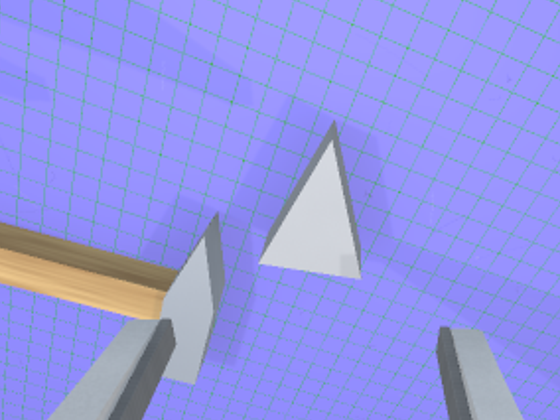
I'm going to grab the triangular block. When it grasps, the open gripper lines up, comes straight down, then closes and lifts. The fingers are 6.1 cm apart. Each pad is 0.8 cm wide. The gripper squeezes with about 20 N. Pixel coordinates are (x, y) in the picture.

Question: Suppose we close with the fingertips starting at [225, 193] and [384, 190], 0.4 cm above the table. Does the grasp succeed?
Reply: Yes
